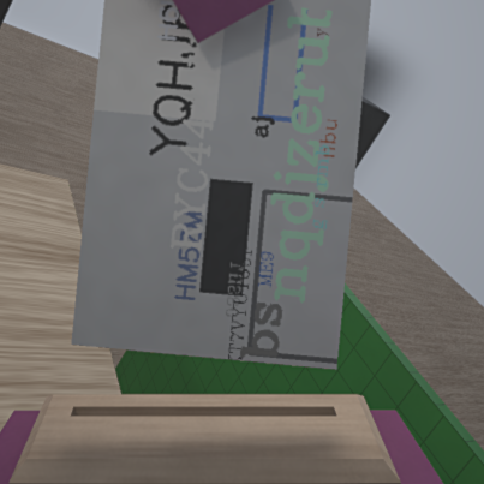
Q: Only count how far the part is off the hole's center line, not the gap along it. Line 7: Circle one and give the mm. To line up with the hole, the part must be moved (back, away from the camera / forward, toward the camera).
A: Back, away from the camera, 2.6 mm
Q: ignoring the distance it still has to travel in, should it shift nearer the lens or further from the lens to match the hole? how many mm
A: further from the lens, 2.6 mm
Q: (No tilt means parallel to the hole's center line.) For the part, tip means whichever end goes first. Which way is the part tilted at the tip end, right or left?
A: Left
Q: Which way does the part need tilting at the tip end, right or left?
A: Right
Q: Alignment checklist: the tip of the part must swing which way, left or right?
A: right
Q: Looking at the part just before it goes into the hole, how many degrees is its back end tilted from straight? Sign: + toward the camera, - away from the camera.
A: -5°
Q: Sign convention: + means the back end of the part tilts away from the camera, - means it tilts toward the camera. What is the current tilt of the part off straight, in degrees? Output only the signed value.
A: +5
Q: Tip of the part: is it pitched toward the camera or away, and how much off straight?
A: Toward, 5°
